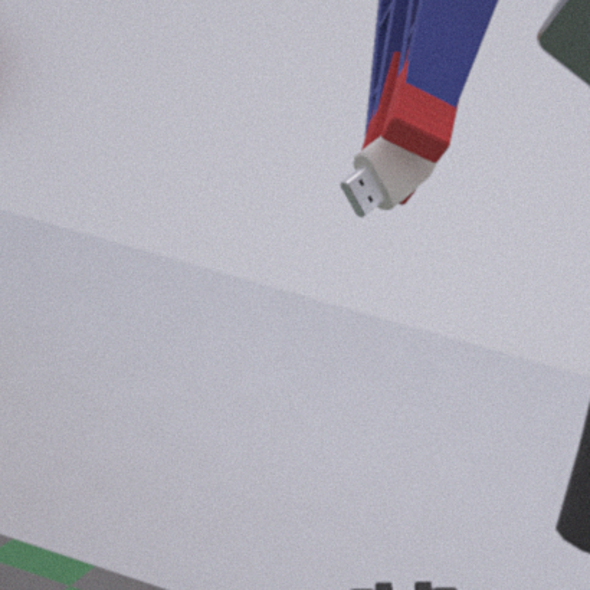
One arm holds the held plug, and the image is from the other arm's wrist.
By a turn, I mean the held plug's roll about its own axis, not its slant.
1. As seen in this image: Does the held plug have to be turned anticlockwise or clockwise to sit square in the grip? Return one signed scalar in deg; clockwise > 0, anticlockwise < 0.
-26.0
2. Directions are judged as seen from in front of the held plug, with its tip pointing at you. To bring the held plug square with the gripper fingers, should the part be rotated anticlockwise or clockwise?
anticlockwise
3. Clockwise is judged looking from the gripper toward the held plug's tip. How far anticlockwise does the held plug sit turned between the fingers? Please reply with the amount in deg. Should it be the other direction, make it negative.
26.0
